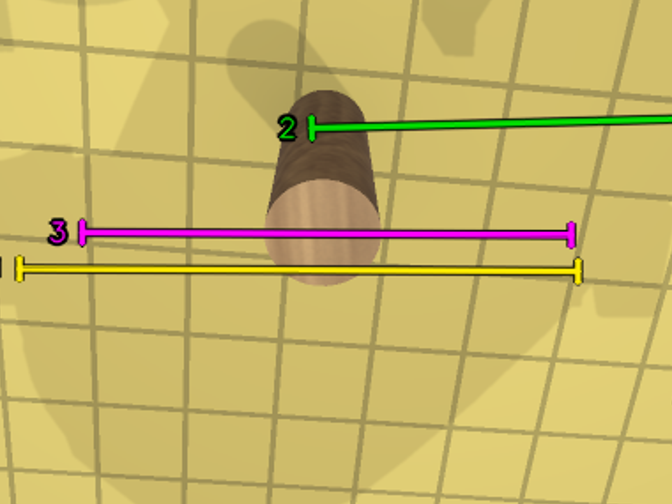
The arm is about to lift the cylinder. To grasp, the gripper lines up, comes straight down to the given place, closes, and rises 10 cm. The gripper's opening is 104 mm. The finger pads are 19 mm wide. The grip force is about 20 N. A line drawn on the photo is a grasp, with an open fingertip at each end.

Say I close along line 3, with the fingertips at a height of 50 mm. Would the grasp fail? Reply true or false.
false
